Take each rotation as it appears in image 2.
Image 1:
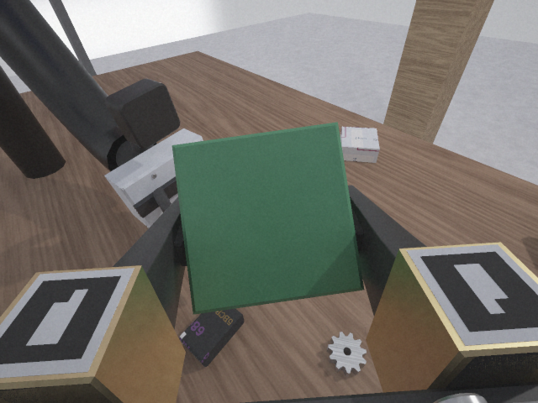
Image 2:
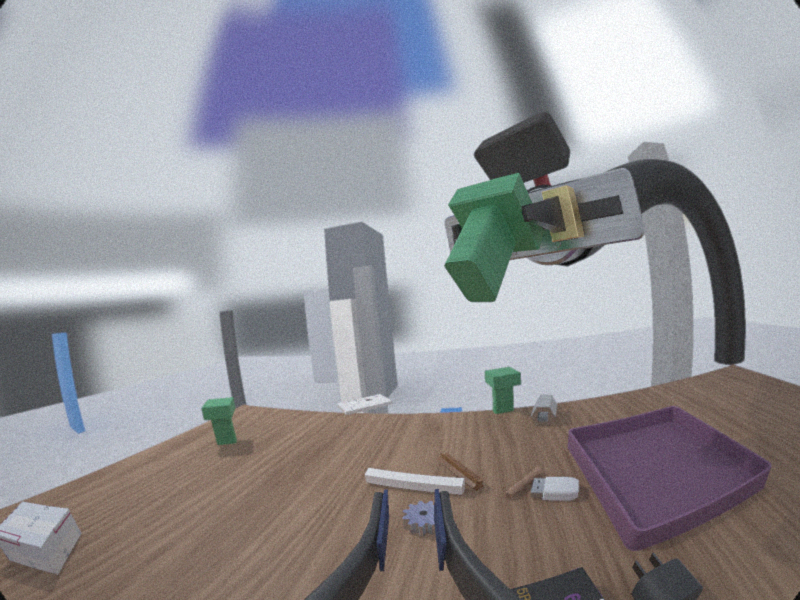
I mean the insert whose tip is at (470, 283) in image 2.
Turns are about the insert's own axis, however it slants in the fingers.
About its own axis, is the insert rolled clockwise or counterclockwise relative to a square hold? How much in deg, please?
5° clockwise
